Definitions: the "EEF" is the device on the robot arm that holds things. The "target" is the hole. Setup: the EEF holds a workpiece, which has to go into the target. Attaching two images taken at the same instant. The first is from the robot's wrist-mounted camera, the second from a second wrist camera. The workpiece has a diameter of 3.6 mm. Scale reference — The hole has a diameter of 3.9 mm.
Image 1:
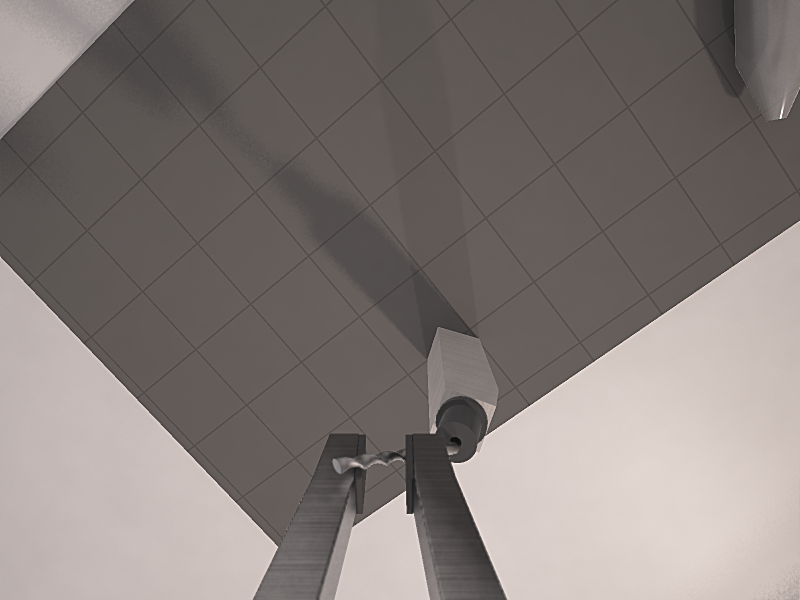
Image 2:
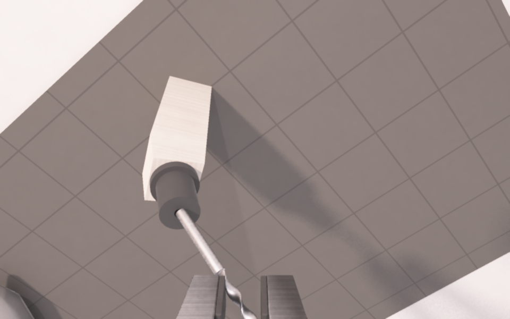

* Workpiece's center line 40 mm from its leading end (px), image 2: (245, 311)
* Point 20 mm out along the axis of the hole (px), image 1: (445, 472)
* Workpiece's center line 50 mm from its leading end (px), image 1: (357, 462)

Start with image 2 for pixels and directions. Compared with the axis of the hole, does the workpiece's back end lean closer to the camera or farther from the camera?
Farther

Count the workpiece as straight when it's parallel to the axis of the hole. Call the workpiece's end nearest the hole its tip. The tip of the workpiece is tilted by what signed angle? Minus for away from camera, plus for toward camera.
+19°
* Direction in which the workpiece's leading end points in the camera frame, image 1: [0.56, 0.16, 0.82]
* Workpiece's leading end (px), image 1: (454, 447)
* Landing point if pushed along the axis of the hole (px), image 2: (179, 210)

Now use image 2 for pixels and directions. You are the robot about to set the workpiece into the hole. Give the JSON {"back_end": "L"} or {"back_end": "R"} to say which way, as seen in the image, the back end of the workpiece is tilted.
{"back_end": "R"}
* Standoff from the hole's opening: 1 mm
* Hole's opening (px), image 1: (455, 442)
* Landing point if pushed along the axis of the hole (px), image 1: (454, 446)
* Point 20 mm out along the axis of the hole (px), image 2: (187, 255)
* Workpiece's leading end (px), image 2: (180, 211)

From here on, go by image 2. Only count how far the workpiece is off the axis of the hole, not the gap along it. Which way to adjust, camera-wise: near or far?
Far.

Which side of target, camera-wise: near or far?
Near.
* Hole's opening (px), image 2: (179, 213)

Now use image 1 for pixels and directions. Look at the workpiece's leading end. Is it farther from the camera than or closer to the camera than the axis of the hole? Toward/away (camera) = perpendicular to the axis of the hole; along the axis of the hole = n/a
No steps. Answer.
Farther

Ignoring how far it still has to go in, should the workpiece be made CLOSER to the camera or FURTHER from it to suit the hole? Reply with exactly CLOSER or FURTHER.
CLOSER

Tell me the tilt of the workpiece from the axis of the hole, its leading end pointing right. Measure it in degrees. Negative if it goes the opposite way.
24

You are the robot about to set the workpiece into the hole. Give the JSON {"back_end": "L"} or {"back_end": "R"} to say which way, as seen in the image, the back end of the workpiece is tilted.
{"back_end": "L"}
